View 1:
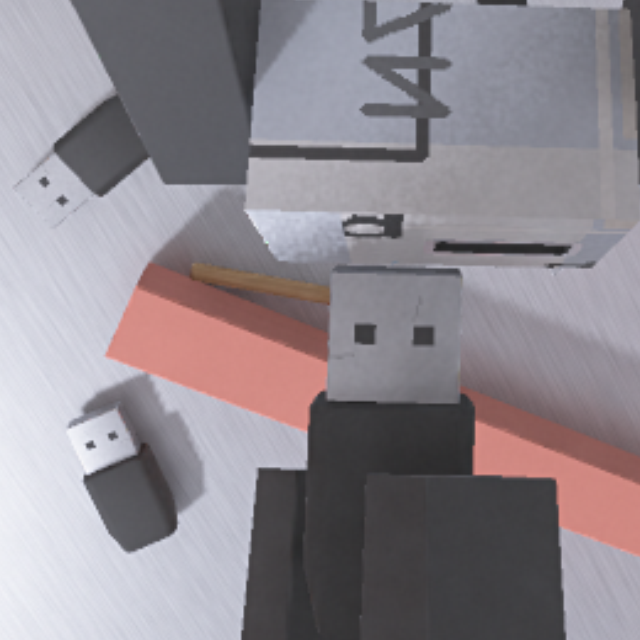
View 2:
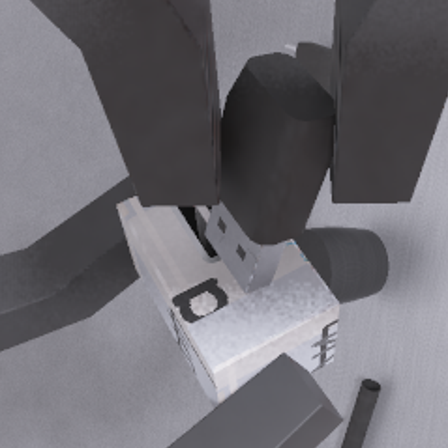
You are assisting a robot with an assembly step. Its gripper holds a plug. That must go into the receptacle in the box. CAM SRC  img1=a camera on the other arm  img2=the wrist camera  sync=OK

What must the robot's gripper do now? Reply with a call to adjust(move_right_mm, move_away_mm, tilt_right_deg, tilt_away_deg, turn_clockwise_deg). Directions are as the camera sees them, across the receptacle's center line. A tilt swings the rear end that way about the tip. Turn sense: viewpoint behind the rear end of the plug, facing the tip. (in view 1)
adjust(9.7, 0.2, 1, -16, 2)
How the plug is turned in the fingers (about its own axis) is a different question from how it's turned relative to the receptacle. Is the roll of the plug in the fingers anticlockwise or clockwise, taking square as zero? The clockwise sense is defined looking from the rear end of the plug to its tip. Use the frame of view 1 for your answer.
anticlockwise
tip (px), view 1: [397, 269]
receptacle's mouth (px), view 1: [501, 248]
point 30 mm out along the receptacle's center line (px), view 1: [502, 598]
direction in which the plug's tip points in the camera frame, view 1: [0.03, -1.00, 0.02]
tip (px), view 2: [237, 259]
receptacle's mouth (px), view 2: [206, 221]
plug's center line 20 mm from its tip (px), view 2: [267, 161]
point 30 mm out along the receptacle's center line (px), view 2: [185, 84]
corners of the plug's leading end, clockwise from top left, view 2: [203, 234], [229, 226], [271, 285], [245, 295]
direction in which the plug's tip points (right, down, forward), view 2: [-0.23, 0.70, 0.67]
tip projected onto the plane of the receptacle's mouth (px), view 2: [237, 267]
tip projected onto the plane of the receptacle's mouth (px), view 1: [398, 246]
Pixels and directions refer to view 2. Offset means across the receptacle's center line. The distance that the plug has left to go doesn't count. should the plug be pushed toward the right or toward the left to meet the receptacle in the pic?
toward the left
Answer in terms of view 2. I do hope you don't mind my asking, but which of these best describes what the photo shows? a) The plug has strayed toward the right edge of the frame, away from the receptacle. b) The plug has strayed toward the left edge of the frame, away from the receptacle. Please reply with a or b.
a
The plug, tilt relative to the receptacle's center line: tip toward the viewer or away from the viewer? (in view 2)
toward
